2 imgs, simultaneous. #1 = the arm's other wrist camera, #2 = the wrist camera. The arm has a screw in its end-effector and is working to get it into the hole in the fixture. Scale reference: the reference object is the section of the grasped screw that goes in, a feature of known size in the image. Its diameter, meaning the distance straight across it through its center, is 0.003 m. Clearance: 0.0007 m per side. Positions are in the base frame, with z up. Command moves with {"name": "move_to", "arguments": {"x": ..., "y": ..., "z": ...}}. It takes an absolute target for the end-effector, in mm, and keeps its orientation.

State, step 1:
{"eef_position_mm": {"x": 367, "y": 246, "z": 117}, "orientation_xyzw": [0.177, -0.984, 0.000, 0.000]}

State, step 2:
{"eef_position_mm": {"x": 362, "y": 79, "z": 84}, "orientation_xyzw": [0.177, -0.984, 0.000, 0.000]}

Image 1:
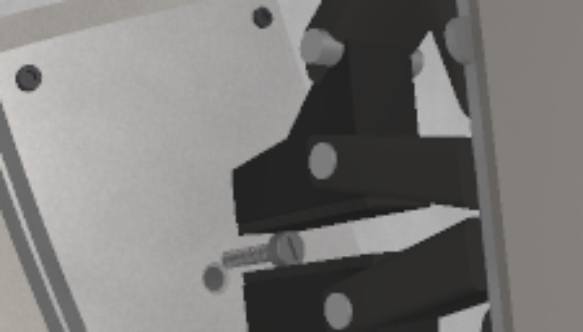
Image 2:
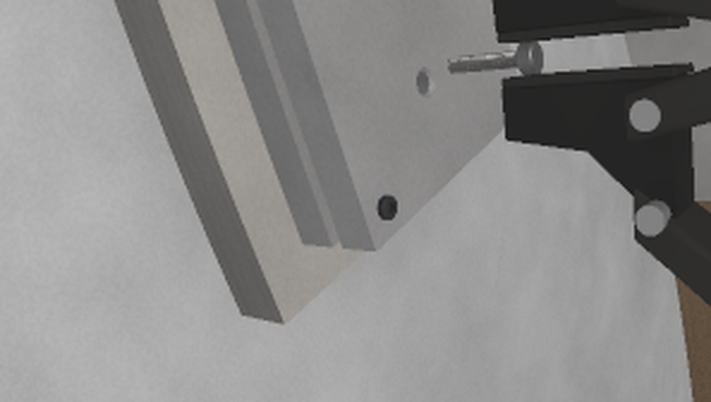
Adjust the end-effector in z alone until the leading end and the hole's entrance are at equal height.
{"name": "move_to", "arguments": {"x": 362, "y": 79, "z": 77}}

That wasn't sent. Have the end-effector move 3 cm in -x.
{"name": "move_to", "arguments": {"x": 332, "y": 79, "z": 84}}

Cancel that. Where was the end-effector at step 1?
{"x": 367, "y": 246, "z": 117}
